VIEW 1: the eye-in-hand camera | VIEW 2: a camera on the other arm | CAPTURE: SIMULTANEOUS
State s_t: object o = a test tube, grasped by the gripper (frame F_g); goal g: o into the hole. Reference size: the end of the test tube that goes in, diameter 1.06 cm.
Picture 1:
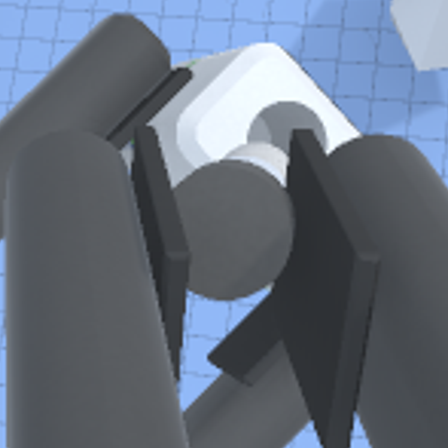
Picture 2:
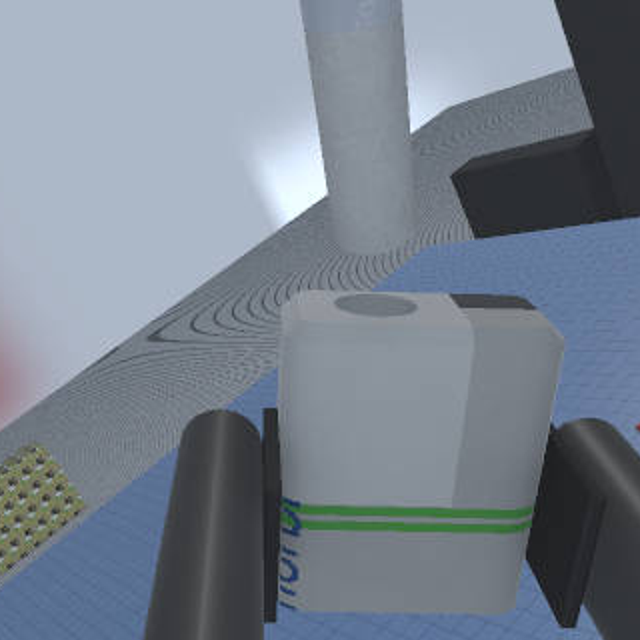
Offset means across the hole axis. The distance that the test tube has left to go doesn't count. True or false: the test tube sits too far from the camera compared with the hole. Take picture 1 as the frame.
False
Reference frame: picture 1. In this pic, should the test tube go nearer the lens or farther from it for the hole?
Farther
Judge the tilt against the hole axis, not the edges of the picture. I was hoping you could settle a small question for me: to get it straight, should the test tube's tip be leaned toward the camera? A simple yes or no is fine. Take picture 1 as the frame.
Yes
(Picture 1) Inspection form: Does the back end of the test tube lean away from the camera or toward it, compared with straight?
The back end leans 21.8° toward the camera.
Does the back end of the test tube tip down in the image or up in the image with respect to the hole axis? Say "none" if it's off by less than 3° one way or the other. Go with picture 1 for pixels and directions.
down
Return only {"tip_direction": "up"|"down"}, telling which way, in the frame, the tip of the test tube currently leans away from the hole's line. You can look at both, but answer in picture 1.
{"tip_direction": "up"}
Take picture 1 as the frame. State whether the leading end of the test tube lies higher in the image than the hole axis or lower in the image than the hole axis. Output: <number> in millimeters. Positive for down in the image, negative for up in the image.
5
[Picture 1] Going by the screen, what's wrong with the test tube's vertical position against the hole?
It's low
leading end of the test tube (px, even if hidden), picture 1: (256, 181)
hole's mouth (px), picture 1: (287, 143)
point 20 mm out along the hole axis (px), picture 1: (341, 142)
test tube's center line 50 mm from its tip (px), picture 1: (227, 228)
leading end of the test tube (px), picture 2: (375, 234)
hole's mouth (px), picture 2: (375, 304)
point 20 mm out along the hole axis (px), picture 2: (388, 159)
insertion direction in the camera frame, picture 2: [-0.03, 0.89, 0.45]
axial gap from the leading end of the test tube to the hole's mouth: 12 mm
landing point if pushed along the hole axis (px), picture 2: (367, 323)
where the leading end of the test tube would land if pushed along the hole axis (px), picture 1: (229, 179)
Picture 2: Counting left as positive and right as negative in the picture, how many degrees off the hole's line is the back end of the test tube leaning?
9.5°
